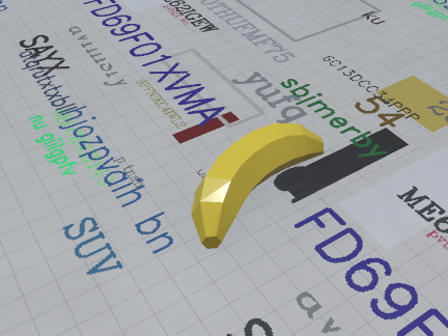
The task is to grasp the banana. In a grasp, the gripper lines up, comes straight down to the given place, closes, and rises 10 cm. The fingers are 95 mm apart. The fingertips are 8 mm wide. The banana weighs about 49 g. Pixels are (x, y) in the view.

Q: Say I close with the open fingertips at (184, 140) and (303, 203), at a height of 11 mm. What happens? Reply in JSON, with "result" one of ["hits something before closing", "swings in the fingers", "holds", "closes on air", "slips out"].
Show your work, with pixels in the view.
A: Way in: clear.
The fingers overlap it by 16 mm from their tips.
Width at the pads: 31 mm
Once gripped, the pads press on it head-on.
Weight: about 49 g
Center of mass: (251, 169), 5 mm horizontally from the middle of where it's gripped
The pads can hold that.
Answer: {"result": "holds"}
